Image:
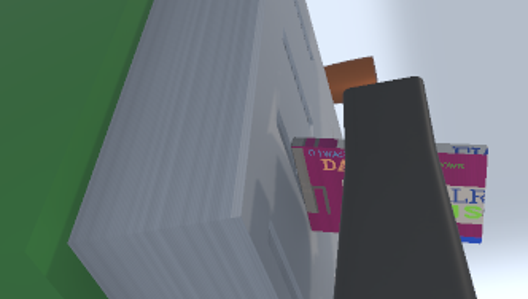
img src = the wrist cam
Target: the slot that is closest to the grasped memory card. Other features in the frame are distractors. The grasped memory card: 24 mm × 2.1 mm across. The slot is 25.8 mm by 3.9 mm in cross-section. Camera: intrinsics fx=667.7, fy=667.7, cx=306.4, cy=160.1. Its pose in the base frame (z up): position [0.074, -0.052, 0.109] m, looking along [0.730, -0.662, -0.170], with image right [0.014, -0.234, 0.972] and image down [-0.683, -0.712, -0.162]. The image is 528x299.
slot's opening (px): [296, 169]
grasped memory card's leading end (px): [302, 187]
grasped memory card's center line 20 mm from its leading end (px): [413, 193]
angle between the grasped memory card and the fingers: 78°
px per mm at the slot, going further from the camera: 1.0
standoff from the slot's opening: 1.3 mm
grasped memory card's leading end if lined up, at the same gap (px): [302, 168]
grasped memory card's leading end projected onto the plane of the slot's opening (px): [295, 188]
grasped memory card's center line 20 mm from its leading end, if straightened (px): [412, 169]
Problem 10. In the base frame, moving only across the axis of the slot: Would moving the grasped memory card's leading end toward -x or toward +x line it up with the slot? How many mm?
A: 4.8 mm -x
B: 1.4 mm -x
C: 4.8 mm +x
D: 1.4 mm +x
C
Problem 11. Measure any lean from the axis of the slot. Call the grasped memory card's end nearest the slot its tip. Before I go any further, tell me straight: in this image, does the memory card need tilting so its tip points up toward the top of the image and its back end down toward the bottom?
No
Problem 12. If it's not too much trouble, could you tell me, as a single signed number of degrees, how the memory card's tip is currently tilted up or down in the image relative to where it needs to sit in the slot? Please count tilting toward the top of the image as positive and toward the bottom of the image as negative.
+12°
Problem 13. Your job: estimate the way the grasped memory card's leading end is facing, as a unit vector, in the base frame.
[0.20, 0.10, -0.98]
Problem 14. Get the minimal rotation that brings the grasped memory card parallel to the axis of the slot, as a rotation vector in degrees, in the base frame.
[-6, 11, 0]
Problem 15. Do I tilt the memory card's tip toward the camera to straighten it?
Yes.
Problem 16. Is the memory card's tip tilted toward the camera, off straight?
No.
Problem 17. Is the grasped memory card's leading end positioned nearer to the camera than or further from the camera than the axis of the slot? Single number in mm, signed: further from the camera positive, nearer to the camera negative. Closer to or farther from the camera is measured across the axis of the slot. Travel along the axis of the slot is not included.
-3.4
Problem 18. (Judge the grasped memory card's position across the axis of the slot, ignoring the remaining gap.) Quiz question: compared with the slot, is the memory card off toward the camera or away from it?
Toward it
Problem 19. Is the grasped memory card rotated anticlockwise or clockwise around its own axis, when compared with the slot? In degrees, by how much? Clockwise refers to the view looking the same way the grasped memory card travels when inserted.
4° anticlockwise
